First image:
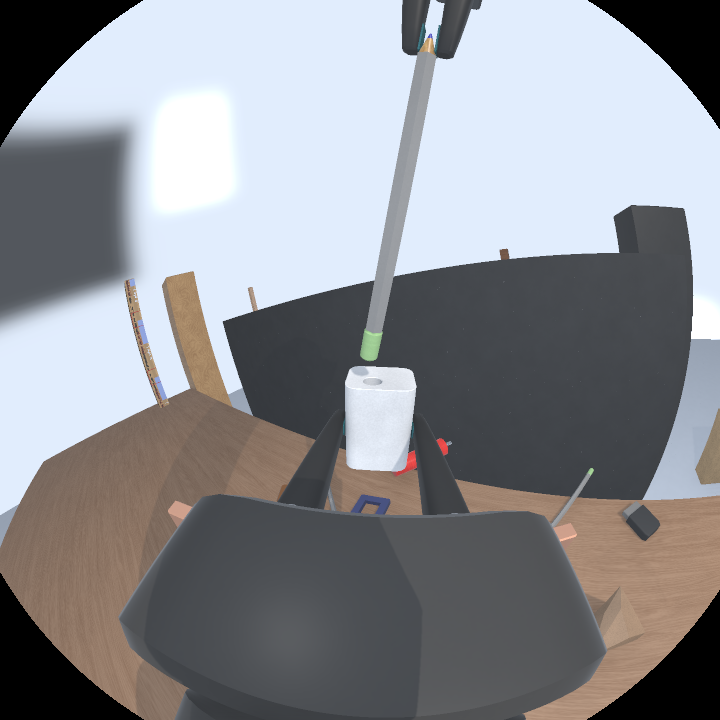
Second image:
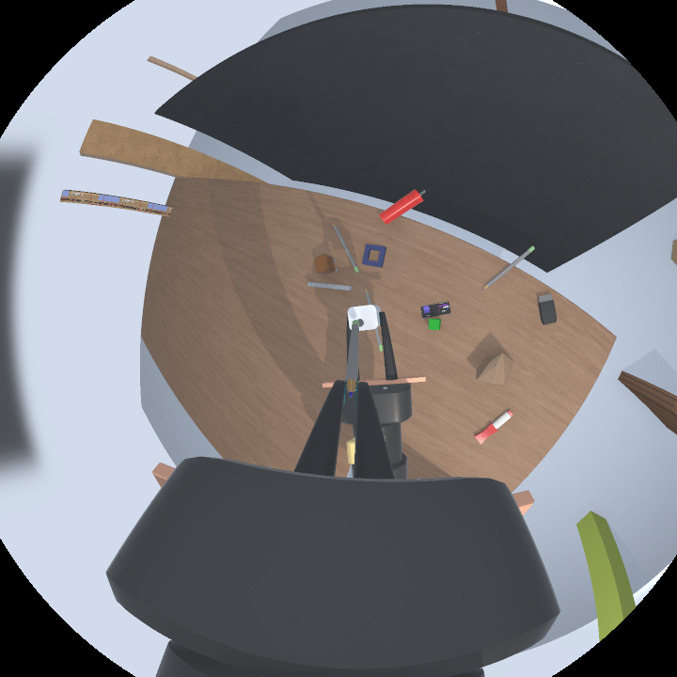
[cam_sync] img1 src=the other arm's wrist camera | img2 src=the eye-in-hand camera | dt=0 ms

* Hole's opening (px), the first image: (372, 381)
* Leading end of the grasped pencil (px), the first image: (368, 357)
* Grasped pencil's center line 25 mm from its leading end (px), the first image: (378, 304)
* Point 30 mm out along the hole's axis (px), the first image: (374, 314)
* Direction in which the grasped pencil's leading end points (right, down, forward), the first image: [-0.16, 0.82, 0.54]
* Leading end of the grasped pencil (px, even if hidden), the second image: (355, 323)
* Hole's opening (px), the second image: (359, 322)
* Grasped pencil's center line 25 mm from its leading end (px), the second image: (355, 330)
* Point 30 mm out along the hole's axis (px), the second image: (354, 324)
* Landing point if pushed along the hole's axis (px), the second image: (357, 322)
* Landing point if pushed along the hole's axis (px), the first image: (367, 380)
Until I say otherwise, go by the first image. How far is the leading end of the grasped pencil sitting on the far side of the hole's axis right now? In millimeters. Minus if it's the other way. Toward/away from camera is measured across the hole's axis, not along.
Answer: 1
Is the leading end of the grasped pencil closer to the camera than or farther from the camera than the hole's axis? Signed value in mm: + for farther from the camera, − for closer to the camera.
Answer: 1
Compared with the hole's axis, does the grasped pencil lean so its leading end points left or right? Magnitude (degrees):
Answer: 8 degrees left
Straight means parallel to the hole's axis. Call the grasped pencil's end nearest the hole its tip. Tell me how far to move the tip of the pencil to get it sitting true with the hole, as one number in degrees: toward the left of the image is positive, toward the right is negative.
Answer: -8°
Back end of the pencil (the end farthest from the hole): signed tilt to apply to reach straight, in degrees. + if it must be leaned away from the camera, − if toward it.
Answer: 13°
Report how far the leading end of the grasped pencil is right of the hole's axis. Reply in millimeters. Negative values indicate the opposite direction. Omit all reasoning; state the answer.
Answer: -2
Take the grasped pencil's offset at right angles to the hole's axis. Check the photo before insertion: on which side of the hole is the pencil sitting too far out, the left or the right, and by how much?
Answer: The left, 2 mm
